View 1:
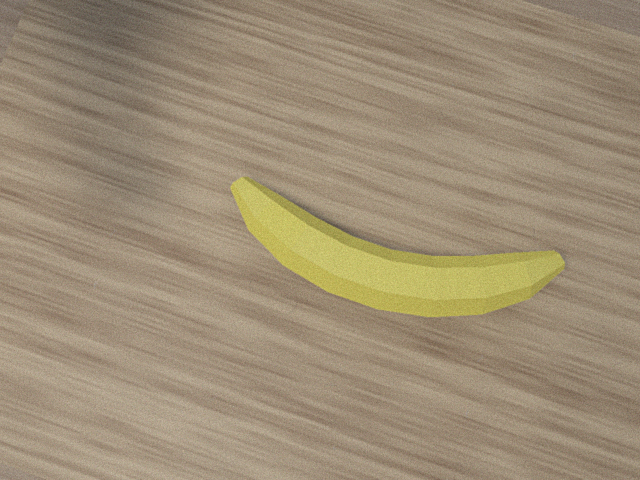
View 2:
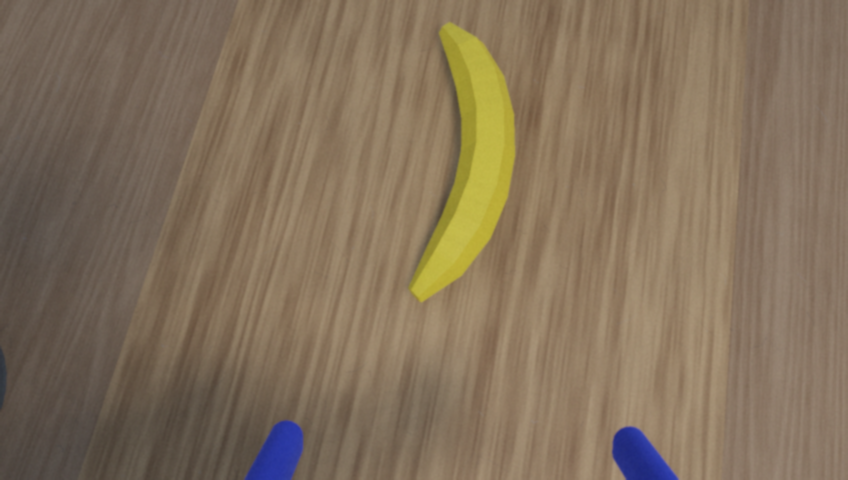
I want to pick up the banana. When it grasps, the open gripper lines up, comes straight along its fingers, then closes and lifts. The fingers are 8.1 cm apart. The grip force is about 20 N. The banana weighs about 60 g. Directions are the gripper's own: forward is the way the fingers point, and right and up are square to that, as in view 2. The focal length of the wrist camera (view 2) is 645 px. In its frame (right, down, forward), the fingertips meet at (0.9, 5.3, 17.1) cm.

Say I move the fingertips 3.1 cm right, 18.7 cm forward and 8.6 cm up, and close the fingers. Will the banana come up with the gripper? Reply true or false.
true
